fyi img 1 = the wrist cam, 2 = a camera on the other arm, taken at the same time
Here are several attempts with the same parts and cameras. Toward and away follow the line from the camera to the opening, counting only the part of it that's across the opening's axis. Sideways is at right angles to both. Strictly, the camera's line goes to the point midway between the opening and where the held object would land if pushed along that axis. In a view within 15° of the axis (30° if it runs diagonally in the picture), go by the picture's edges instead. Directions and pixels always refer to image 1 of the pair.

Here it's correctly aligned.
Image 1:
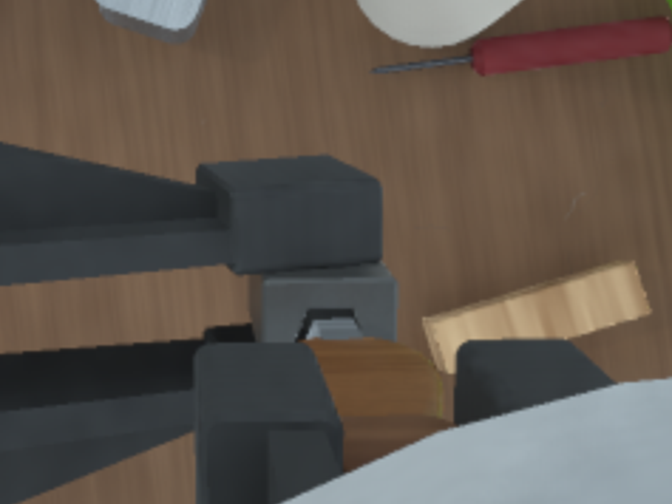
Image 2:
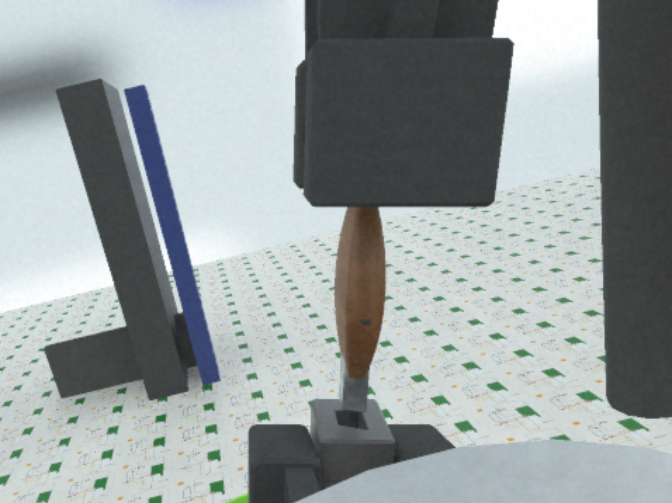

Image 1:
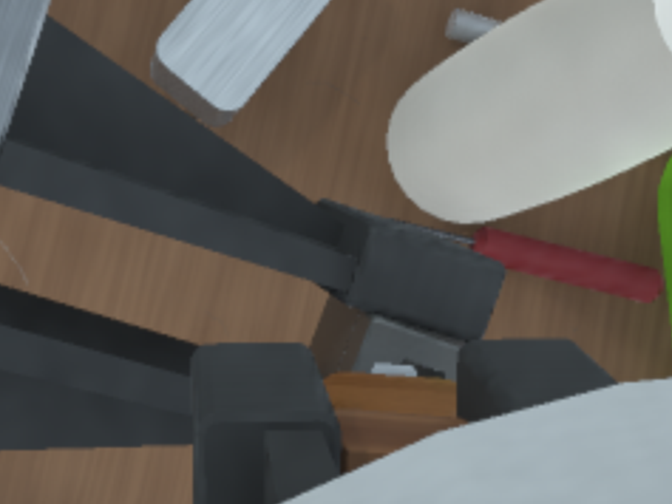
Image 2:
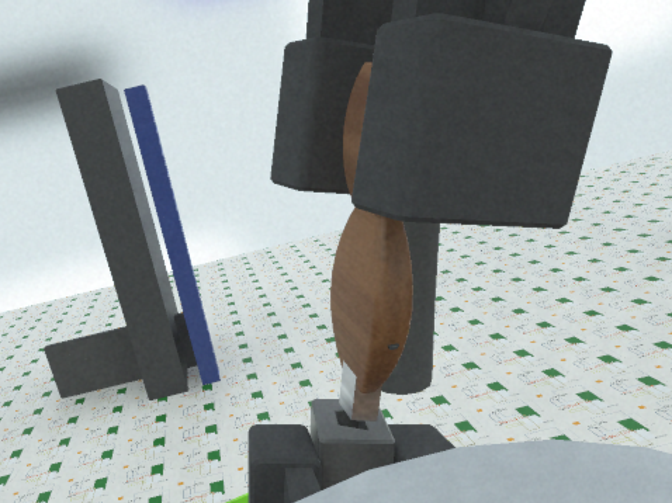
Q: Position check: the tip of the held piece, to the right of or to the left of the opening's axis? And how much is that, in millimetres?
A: Left, 3.2 mm

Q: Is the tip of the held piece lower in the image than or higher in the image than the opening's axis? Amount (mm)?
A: Higher, 1.2 mm

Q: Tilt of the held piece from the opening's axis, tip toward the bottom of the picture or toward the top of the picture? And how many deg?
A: Down, 4°
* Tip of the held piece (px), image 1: (393, 379)
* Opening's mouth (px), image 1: (418, 384)
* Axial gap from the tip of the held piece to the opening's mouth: 2.8 mm

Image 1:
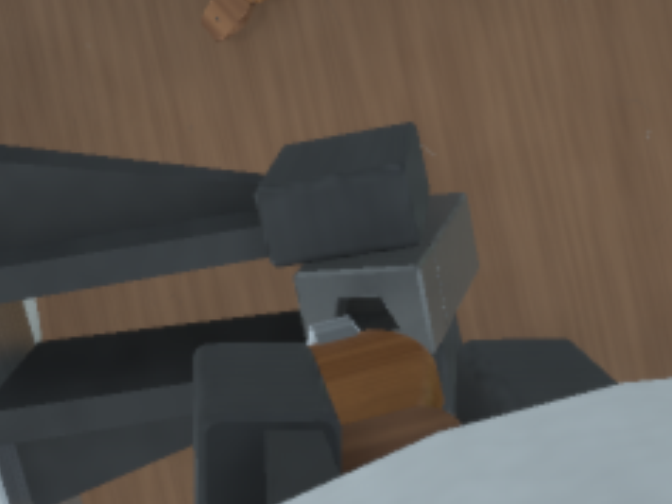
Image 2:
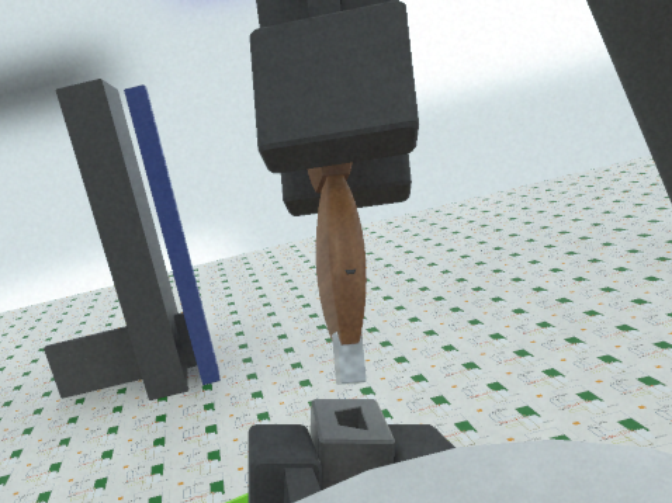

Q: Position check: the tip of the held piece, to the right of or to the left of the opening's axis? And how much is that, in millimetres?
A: Left, 1.4 mm

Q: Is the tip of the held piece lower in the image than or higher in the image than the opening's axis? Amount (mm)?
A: Higher, 0.2 mm

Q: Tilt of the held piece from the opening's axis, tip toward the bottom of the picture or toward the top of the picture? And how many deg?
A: Down, 10°
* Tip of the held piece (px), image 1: (332, 333)
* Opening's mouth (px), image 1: (362, 315)
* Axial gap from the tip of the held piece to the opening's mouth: 5.8 mm

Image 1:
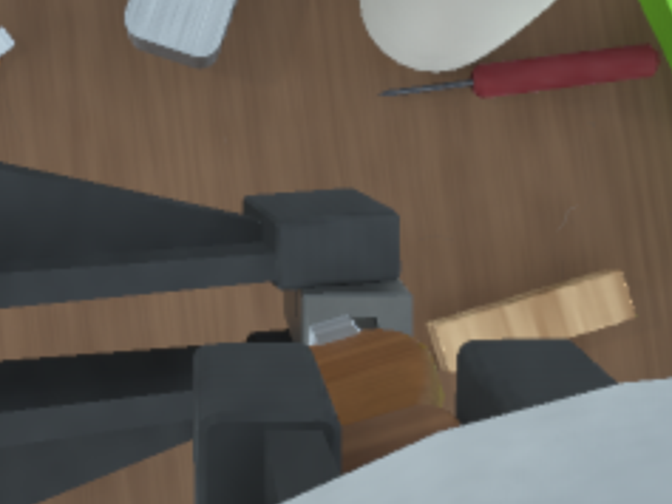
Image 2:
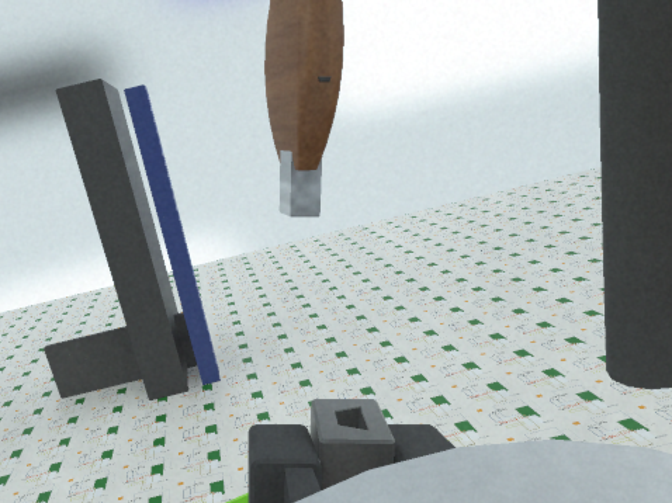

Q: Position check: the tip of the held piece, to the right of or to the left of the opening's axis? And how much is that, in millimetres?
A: Left, 2.4 mm

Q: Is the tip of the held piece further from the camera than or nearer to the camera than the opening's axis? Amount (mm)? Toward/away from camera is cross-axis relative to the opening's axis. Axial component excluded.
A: Nearer, 11.0 mm

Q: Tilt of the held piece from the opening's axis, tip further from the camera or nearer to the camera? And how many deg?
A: 0°
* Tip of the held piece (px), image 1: (333, 333)
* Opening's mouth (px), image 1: (357, 333)
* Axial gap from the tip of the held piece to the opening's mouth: 29.6 mm

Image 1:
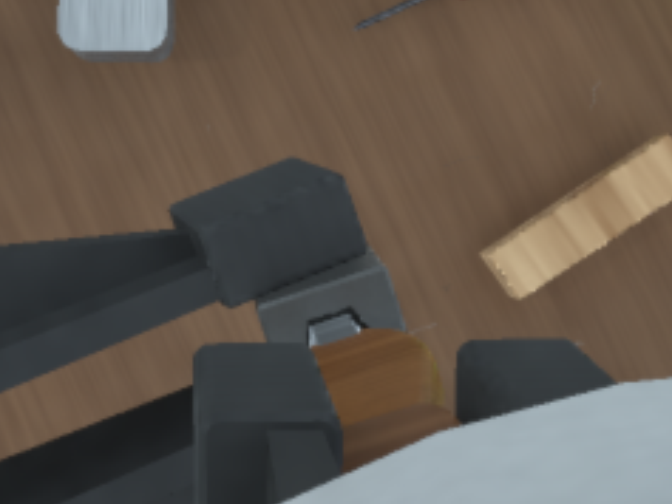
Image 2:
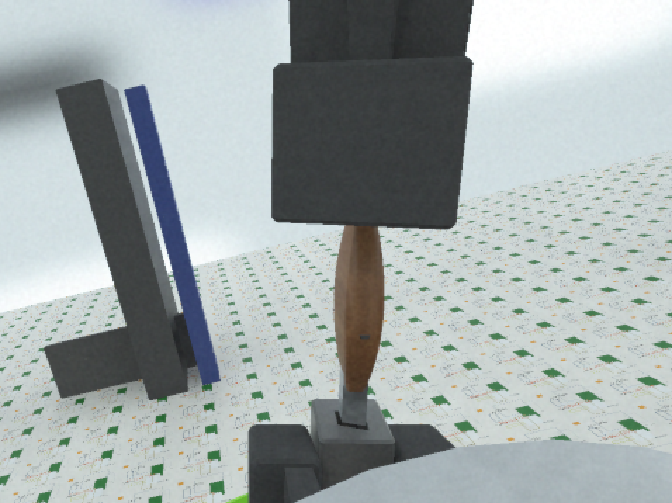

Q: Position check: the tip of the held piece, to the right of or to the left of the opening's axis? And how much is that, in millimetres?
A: Left, 0.2 mm

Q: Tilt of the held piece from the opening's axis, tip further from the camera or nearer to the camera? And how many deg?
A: 0°
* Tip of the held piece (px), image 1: (333, 333)
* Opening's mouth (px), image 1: (335, 332)
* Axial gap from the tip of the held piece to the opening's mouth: 0.4 mm
